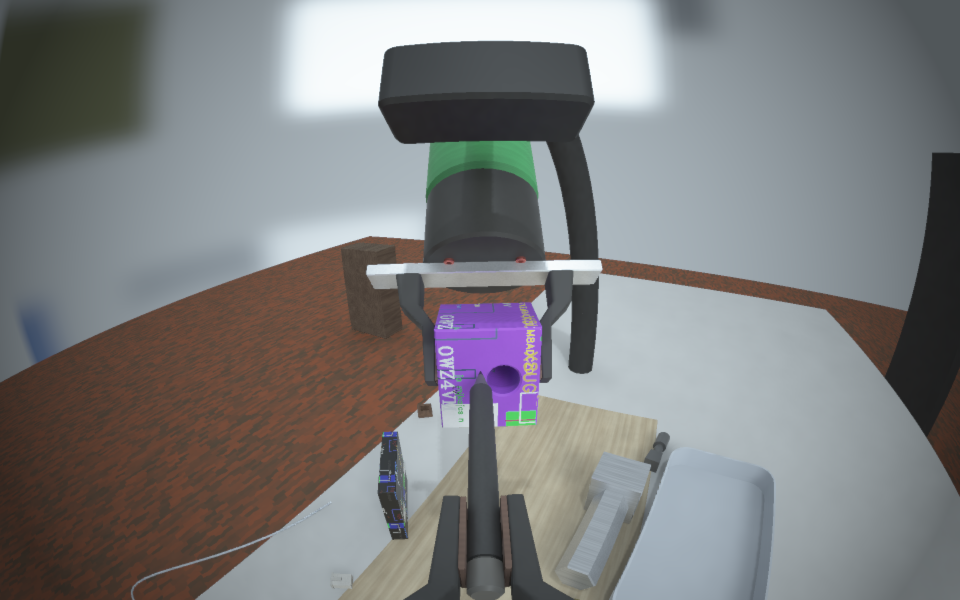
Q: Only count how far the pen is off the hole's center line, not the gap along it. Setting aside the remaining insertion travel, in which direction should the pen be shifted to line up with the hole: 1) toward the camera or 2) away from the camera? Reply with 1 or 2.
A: 2
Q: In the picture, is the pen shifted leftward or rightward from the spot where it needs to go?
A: It's shifted leftward.
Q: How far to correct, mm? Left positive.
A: -9.1 mm
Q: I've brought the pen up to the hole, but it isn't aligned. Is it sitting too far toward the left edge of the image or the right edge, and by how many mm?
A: The left edge, 9.1 mm
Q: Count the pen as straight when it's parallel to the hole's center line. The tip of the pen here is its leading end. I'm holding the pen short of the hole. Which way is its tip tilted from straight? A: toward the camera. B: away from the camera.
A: A
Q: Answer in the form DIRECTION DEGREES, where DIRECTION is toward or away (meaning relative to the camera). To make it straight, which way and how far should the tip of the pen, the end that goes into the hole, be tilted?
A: away 4
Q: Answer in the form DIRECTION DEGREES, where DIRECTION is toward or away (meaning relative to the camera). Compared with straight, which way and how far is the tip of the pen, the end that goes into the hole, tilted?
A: toward 4
